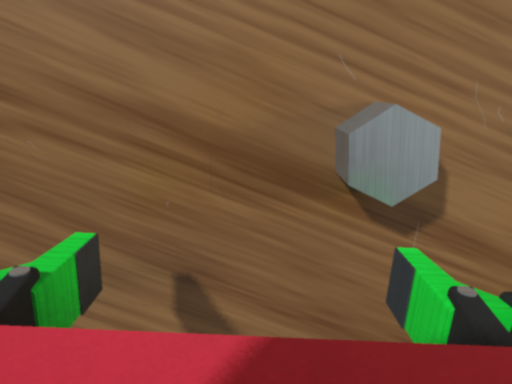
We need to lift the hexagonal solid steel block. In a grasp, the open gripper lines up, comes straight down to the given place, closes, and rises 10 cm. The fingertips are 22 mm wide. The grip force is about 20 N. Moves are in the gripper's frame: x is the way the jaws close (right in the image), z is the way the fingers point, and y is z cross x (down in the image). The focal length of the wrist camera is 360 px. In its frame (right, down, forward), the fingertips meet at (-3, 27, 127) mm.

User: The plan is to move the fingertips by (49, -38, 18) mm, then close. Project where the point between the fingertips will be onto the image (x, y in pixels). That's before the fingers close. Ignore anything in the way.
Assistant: (381, 159)

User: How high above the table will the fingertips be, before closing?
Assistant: 17 mm

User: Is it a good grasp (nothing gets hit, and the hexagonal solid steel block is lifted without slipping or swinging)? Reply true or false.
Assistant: true

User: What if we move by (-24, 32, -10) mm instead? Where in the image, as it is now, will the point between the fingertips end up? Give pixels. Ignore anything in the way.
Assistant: (172, 361)

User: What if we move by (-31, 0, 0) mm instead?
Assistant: (158, 264)

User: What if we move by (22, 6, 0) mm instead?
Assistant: (306, 286)
